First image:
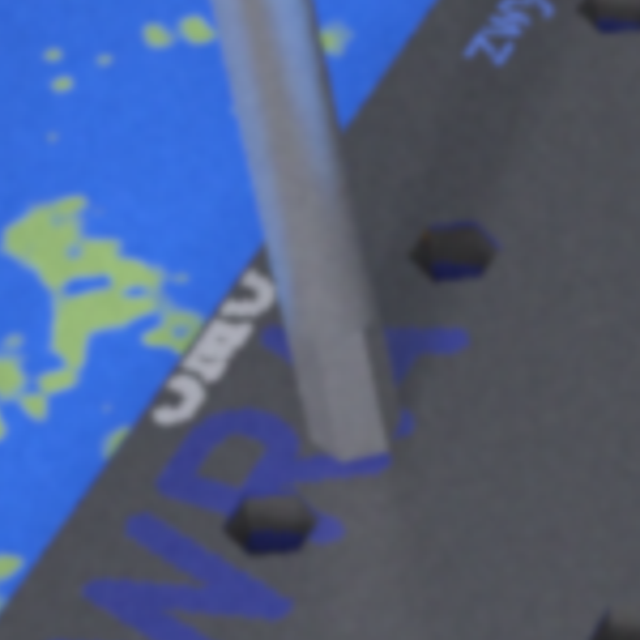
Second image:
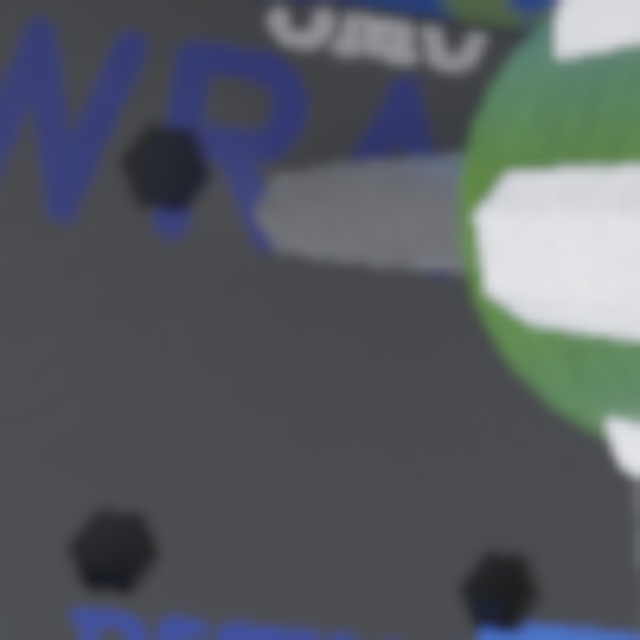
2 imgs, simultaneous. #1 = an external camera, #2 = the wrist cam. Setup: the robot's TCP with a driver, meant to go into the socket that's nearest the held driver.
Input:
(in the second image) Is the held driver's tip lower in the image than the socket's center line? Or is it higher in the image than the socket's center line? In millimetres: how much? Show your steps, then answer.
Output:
Leading end at (297, 212), socket at (167, 167)
Gap along the axis ≈ 0.3 mm
Pushed straight in, it lands at (297, 212)
Its miss has a component of 46.8 px down in the image
Scale that way ≈ 17.49 px/mm
Offset = 46.8 / 17.49 = 2.7 mm
Answer: Lower, 2.7 mm
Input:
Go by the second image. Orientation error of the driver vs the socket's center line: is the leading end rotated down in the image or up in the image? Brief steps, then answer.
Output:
Leading end at (297, 212)
50 mm back along its center line: (480, 212)
If it were straight, that would be at (465, 287)
The difference has a component of 73.6 px up in the image
At about 23.28 px/mm, that's 73.6 / 23.28 = 3.2 mm
Its tail end leans asin(3.2 / 50) = 4° that way, so its leading end points down in the image
Answer: Down
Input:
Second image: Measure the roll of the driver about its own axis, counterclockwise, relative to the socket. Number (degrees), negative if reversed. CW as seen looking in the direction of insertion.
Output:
8
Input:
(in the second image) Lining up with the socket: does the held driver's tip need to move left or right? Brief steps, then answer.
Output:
Leading end at (297, 212), socket at (167, 167)
Gap along the axis ≈ 0.3 mm
Pushed straight in, it lands at (297, 212)
Its miss has a component of 128.3 px right
Scale that way ≈ 17.67 px/mm
Offset = 128.3 / 17.67 = 7.3 mm
Answer: Left
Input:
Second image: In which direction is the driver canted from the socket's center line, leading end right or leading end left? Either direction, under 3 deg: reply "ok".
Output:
ok
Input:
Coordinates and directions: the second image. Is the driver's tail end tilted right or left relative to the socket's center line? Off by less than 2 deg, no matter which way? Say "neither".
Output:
neither
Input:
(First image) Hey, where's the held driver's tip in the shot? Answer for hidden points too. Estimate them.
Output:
(357, 433)
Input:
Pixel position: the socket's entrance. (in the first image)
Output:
(271, 523)
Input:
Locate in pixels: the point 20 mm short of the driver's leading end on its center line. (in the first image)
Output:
(301, 176)
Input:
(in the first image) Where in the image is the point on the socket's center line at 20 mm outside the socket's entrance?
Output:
(231, 273)
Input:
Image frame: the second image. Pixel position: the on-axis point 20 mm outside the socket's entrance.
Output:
(209, 187)
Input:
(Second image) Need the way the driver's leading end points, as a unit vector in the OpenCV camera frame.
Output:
[-0.33, -0.07, 0.94]
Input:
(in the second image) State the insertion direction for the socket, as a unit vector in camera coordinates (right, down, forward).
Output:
[-0.31, -0.13, 0.94]
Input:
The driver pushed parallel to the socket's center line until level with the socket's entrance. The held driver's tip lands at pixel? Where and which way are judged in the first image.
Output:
(358, 436)
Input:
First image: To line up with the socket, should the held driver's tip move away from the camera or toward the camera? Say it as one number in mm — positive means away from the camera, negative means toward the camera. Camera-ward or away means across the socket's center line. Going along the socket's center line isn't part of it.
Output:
-5.6
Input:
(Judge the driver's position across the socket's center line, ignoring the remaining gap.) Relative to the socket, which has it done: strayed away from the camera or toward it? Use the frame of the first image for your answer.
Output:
away
